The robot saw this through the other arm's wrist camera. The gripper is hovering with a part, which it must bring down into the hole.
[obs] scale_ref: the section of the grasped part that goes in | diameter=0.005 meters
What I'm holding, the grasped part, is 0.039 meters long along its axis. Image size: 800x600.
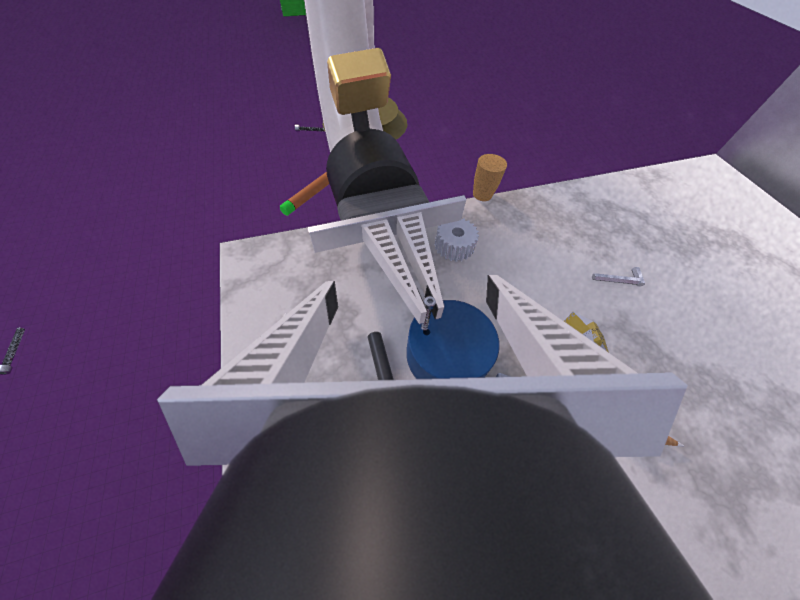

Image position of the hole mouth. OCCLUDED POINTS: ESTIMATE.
(426,331)

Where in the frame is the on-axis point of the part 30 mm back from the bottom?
(428,307)

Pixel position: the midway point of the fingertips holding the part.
(431,315)

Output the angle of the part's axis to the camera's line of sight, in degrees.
28°

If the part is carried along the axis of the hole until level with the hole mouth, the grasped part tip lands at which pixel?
(424,328)

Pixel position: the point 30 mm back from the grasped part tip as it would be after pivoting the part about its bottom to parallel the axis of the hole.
(428,307)

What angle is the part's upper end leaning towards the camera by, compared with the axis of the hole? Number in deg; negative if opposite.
0

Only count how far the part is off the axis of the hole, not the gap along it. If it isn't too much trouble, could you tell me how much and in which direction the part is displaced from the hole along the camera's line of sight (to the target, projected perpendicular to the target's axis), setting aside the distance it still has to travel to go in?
2.5 mm away from the camera

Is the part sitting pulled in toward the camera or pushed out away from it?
Pushed out away from the camera, 2.5 mm.
